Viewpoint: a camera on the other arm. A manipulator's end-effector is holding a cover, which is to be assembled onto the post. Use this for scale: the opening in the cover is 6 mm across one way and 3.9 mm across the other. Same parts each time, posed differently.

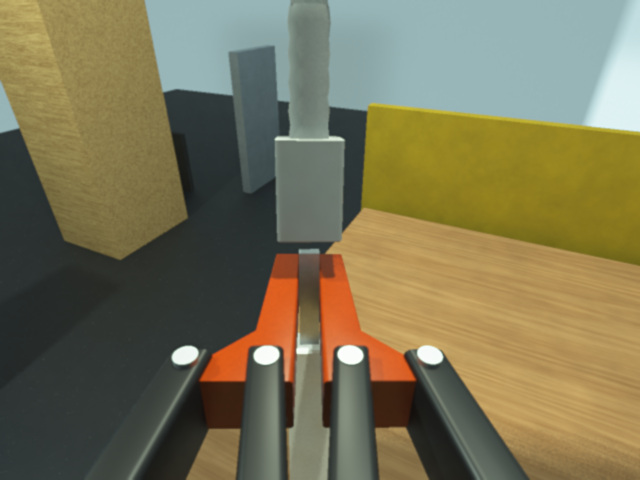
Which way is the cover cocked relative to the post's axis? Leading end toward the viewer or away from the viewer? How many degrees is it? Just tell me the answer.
0 degrees
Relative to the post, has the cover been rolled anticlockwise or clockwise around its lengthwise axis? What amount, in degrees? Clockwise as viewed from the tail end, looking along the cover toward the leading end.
0 degrees
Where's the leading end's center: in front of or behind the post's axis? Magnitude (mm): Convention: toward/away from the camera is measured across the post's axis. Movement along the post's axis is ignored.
0.0 mm
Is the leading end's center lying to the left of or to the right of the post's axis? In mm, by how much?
0.0 mm
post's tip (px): [309, 251]

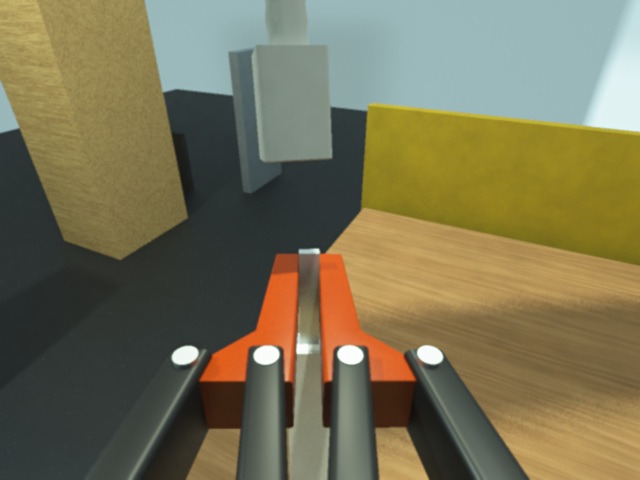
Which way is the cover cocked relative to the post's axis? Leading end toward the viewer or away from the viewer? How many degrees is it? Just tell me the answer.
3 degrees toward
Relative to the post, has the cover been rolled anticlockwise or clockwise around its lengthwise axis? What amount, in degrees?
10 degrees anticlockwise
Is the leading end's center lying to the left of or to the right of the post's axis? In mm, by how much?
3.6 mm left
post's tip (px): [309, 251]

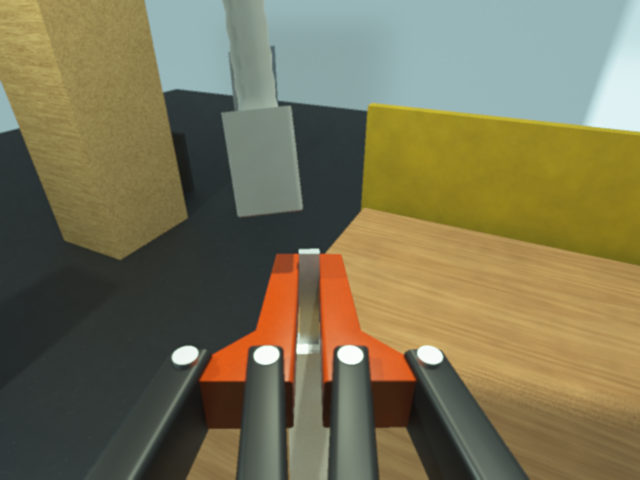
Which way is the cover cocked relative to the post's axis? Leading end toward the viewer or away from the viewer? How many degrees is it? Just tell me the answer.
4 degrees toward
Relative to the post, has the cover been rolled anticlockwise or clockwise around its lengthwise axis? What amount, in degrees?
0 degrees
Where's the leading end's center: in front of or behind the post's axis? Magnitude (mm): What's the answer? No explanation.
1.9 mm behind
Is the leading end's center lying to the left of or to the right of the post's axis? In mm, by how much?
9.7 mm left
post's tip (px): [309, 251]

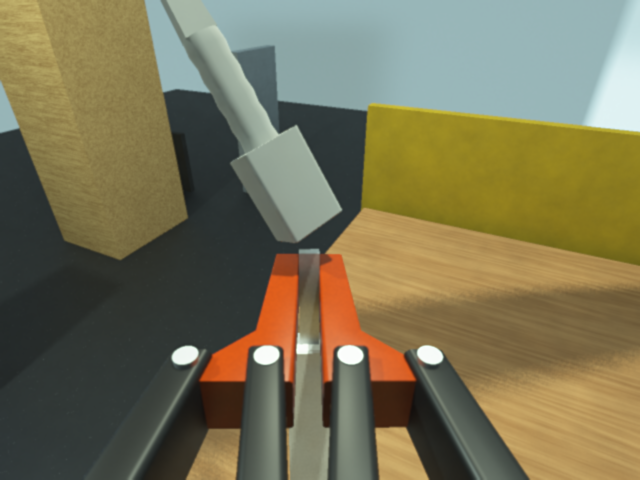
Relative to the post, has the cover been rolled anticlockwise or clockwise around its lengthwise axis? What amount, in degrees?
28 degrees anticlockwise
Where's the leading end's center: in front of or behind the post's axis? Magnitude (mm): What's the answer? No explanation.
3.5 mm behind
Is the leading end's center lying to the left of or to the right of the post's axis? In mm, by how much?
0.0 mm
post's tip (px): [309, 251]
